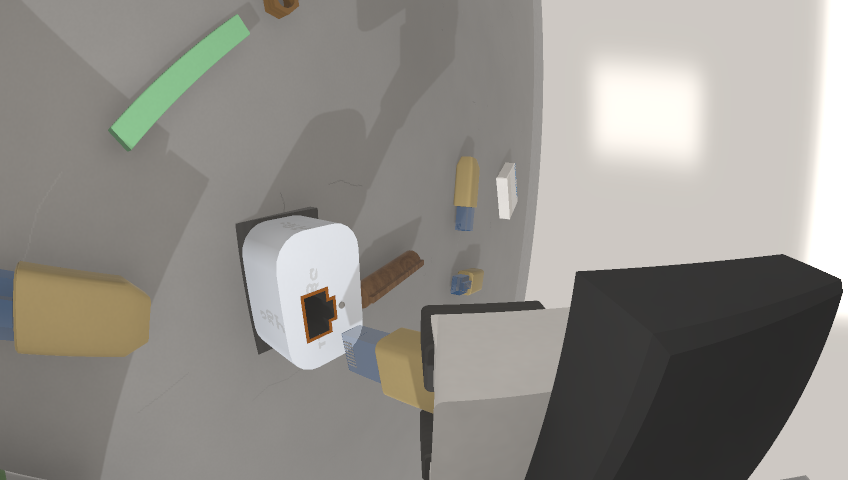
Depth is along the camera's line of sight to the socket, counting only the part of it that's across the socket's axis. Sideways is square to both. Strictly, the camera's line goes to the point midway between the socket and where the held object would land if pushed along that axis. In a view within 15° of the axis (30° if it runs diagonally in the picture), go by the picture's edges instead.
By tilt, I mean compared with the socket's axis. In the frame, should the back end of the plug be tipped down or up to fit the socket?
down
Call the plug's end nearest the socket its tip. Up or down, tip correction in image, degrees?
Up 6°
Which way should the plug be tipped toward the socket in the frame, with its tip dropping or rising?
rising
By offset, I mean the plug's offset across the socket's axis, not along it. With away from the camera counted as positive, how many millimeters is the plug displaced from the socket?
12.1 mm
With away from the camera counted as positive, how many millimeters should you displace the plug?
-12.1 mm
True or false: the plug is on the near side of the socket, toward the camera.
False
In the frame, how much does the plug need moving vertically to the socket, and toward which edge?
3.2 mm, toward the top edge
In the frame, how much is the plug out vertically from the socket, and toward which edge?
3.2 mm, toward the bottom edge
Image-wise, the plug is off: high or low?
Low
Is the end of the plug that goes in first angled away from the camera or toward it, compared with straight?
away
